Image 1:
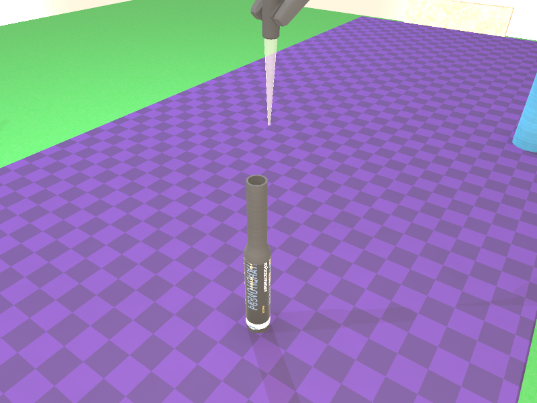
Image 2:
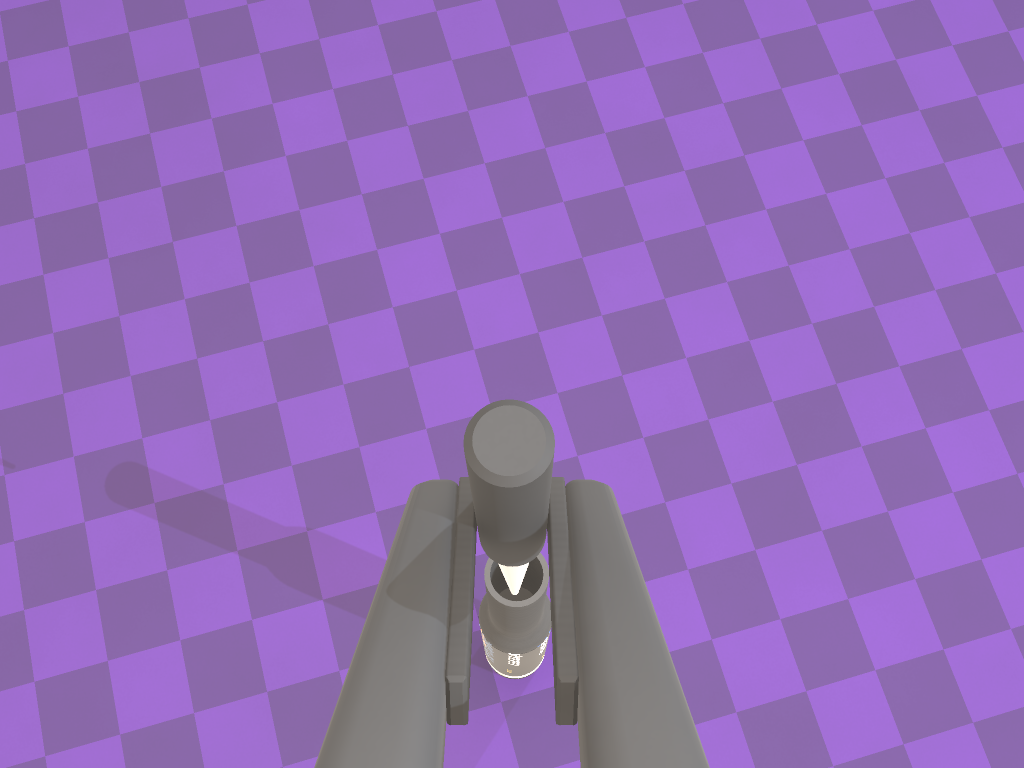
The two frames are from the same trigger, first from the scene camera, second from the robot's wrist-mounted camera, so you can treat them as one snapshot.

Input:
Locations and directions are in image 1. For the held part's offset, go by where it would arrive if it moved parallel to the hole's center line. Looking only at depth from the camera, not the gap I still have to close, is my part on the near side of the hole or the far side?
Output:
It's on the far side.

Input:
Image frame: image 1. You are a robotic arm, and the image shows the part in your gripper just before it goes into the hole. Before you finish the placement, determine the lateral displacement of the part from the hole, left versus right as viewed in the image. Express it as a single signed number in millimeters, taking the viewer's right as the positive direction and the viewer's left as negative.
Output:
+8.2 mm

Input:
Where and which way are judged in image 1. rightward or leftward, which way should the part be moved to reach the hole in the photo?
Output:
leftward

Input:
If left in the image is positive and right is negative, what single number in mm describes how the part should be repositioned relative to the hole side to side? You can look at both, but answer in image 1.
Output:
+8.2 mm
